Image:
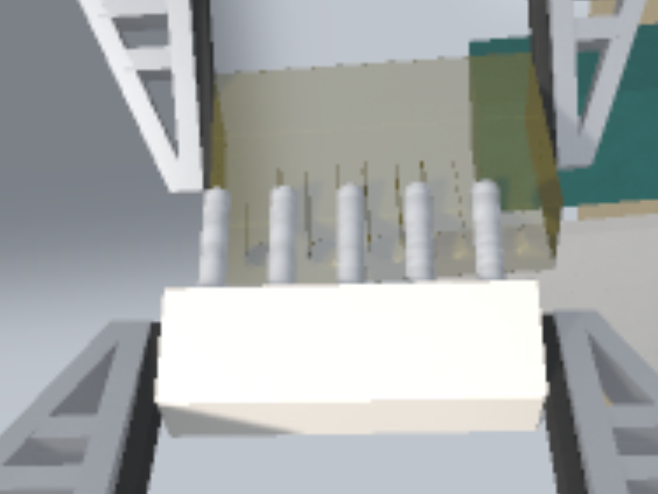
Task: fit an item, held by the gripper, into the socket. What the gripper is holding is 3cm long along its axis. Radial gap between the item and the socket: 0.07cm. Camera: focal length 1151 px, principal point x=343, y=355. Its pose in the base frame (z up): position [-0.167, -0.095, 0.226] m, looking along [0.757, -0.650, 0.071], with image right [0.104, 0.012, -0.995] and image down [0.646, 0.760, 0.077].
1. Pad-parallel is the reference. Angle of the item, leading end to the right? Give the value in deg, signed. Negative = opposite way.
0

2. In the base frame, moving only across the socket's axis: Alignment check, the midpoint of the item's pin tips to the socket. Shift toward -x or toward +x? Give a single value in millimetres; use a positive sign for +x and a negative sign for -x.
13.9

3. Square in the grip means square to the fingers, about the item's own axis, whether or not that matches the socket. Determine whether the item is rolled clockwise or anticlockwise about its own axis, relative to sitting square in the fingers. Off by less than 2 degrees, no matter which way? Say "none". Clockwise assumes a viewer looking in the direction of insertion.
none

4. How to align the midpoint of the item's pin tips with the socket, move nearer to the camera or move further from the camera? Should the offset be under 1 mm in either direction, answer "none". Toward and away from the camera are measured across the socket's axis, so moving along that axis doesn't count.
Further

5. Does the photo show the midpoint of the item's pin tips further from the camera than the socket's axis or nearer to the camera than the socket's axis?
Nearer

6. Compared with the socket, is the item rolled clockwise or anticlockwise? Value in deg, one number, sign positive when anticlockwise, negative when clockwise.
0

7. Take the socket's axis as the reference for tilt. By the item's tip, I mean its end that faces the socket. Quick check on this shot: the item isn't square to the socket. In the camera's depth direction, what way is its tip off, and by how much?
Toward the camera, 9°

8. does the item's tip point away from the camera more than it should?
no

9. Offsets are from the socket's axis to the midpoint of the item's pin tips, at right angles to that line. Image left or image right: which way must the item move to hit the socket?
Image right

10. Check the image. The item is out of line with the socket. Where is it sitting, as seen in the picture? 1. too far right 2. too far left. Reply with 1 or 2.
2

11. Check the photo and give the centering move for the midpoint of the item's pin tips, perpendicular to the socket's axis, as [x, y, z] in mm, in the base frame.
[13.9, -1.0, -3.5]

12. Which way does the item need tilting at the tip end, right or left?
Left

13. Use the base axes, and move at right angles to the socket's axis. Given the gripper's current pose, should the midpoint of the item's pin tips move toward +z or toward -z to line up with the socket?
-z

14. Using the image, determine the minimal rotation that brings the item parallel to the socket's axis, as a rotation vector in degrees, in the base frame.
[-3, 0, 9]

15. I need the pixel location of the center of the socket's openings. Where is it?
x=387, y=250

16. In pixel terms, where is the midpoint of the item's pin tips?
x=350, y=192

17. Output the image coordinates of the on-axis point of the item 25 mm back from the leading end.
x=351, y=378

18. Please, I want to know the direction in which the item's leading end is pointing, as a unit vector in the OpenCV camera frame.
[0.00, -0.88, 0.47]

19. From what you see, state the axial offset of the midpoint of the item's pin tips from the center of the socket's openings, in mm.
2.7 mm

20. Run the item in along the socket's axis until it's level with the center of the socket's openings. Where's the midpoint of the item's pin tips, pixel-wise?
x=349, y=176
